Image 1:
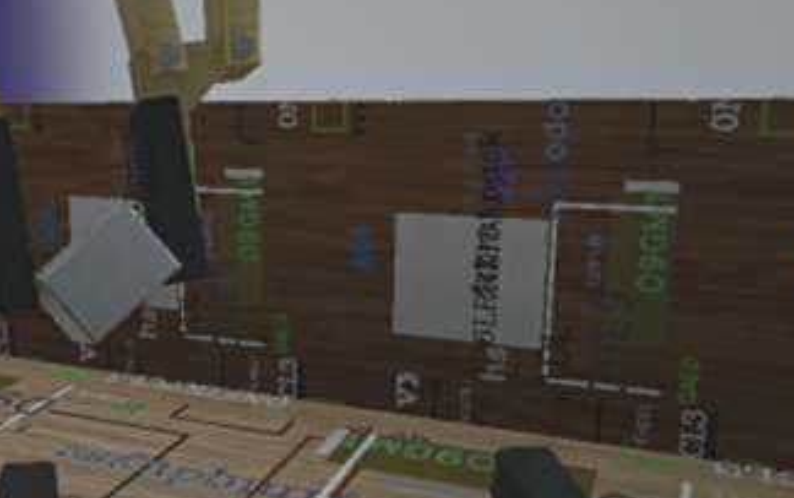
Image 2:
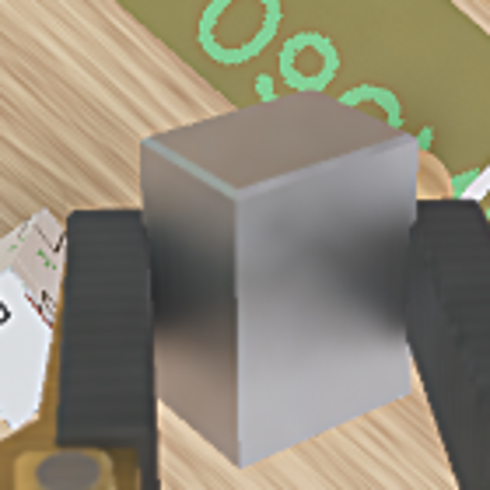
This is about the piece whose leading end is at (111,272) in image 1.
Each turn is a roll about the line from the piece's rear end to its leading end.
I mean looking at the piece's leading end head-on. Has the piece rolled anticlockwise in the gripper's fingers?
yes
